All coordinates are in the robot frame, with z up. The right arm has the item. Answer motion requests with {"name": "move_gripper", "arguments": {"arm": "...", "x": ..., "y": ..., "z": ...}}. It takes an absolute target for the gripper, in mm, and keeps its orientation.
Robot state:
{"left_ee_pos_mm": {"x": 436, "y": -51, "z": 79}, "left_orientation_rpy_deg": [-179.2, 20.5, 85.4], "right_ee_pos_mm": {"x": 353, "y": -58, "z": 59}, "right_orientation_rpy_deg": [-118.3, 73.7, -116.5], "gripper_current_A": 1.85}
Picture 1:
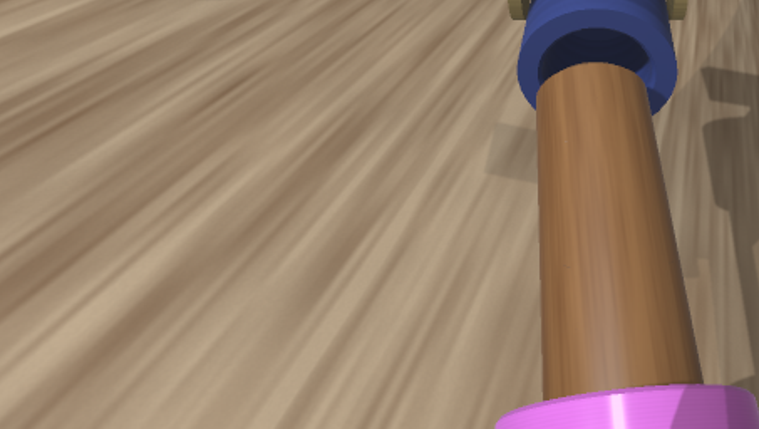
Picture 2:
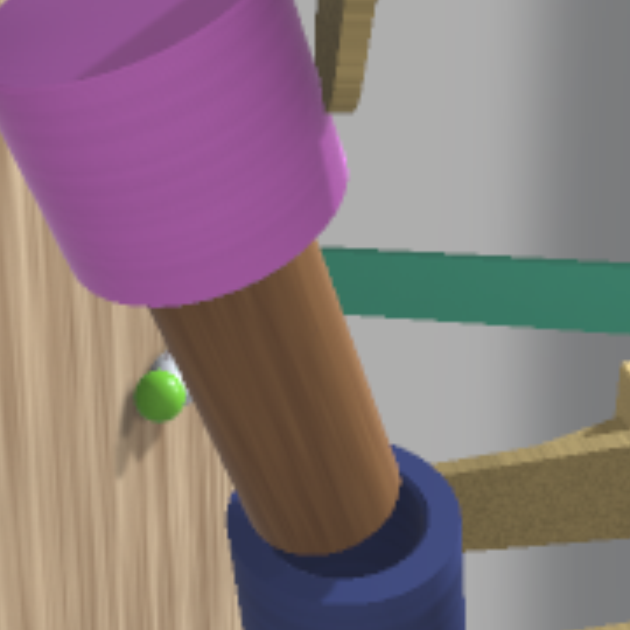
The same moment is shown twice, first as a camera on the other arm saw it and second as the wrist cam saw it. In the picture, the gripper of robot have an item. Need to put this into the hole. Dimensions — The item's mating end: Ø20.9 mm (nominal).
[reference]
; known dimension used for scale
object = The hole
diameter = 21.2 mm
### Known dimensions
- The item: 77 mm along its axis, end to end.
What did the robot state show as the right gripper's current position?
{"x": 353, "y": -58, "z": 59}
